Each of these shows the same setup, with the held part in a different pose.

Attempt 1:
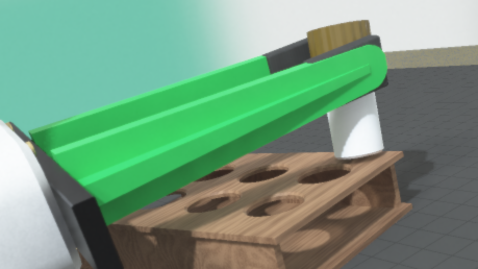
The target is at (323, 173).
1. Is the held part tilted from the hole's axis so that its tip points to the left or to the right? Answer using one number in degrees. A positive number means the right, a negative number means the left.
-1.5

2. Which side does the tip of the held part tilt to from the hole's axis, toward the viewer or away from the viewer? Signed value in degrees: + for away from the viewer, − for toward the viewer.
-9.2

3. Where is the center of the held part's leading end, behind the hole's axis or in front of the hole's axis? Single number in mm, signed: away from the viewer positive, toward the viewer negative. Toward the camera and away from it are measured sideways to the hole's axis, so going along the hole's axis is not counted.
+9.6
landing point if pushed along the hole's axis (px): (360, 158)

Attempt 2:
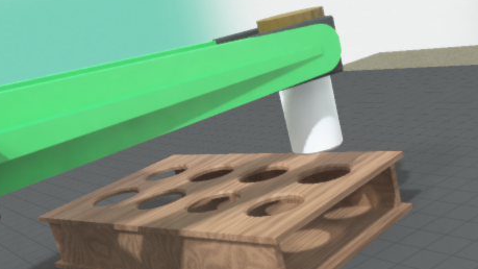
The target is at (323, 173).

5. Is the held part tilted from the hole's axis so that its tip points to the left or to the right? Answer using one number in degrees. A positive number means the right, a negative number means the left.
0.0

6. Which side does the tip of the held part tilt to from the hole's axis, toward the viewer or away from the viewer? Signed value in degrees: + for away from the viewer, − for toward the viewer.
0.0

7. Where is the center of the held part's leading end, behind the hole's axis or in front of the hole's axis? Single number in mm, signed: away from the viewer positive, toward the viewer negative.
0.0
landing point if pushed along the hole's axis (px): (323, 173)

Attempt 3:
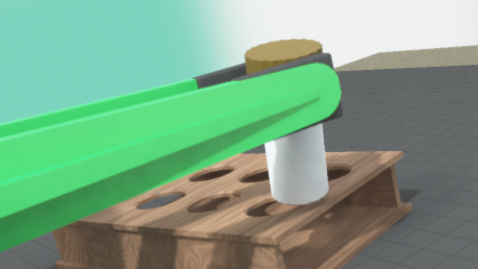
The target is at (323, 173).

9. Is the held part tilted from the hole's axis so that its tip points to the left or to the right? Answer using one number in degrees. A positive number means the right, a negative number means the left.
-5.5

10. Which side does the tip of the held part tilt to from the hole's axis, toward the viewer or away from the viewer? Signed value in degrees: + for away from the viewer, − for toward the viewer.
+9.1

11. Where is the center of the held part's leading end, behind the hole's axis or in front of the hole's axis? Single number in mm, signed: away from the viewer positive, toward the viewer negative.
-27.4
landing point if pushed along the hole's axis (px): (302, 201)

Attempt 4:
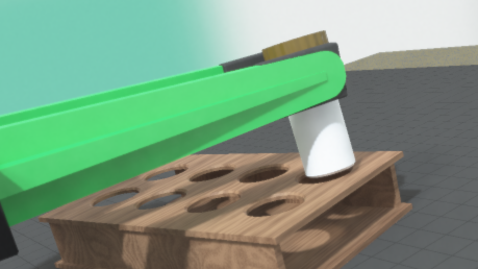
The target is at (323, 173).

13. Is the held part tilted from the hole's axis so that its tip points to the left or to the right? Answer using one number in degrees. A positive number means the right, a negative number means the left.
+4.3

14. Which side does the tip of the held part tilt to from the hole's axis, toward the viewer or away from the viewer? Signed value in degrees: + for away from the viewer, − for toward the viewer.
-6.9

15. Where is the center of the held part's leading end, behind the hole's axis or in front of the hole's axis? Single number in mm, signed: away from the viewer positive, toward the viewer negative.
-2.8
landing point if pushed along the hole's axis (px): (332, 173)

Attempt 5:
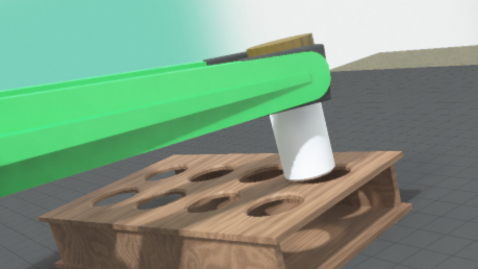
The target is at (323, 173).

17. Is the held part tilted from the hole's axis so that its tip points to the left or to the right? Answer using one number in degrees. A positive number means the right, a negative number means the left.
+0.9

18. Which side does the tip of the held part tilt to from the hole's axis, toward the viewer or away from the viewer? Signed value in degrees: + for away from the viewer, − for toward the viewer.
-1.8

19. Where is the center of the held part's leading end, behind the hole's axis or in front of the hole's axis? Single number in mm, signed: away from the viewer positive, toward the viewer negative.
-3.1
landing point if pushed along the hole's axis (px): (311, 178)

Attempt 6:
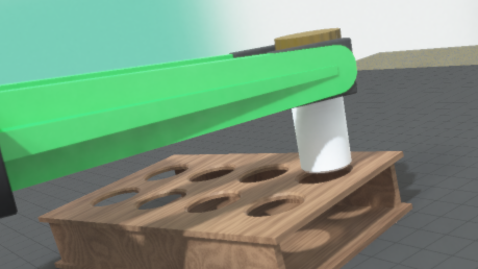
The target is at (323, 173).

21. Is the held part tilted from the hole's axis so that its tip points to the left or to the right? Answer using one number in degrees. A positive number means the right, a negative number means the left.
-3.5

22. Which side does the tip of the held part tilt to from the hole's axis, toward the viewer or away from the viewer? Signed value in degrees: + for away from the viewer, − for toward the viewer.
-0.8

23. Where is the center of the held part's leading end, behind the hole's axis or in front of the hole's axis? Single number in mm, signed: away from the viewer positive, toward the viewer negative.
+0.8
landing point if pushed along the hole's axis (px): (327, 171)

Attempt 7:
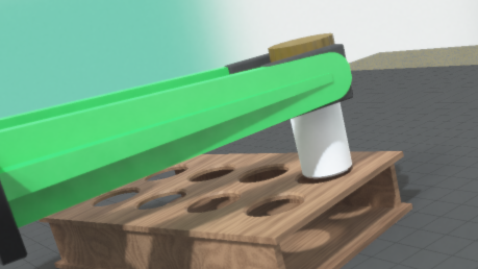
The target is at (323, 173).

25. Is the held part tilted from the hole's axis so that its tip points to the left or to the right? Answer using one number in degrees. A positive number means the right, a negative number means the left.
0.0

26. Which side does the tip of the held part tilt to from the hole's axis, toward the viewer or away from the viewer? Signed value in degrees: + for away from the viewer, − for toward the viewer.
0.0

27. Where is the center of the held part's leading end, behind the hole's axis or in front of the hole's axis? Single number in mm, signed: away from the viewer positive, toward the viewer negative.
+2.0
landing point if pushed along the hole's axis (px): (327, 170)

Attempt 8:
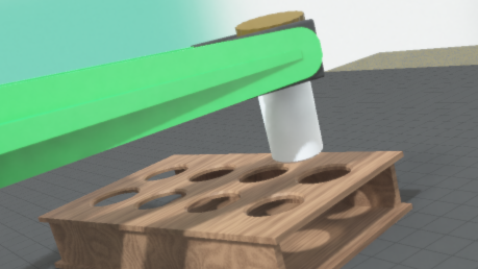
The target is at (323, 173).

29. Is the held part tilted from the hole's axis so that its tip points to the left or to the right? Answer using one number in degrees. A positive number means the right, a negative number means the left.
-0.6

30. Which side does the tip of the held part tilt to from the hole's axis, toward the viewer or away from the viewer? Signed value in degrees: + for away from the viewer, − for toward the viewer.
+6.4

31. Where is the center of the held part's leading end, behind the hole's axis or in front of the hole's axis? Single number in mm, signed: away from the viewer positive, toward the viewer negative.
-3.3
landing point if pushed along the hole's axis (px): (303, 180)
